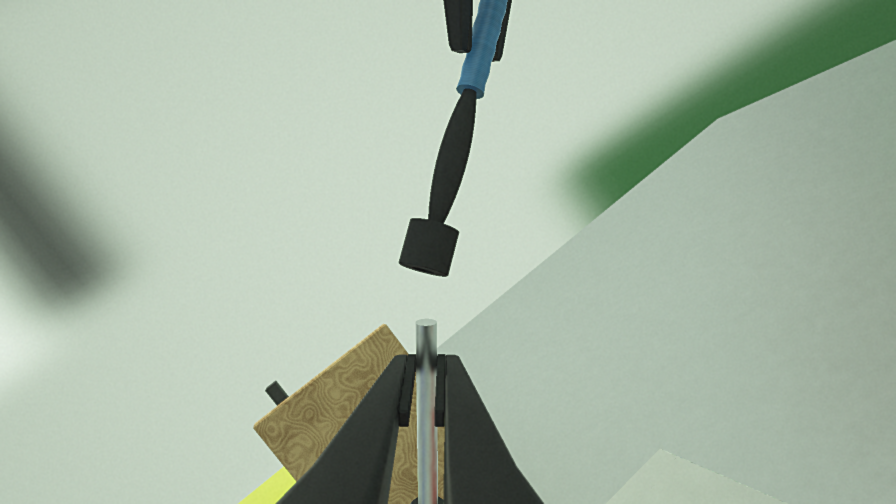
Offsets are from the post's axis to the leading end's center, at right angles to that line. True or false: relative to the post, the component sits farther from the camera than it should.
True

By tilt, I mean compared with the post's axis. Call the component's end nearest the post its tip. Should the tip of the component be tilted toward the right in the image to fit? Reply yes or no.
yes

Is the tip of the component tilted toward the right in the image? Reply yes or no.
no

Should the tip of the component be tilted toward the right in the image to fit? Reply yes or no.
yes

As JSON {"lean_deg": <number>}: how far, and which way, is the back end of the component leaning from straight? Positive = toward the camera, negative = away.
{"lean_deg": -20}

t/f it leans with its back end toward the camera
false

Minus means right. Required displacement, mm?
-0.7 mm

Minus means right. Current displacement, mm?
0.7 mm

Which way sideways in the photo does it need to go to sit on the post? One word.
right
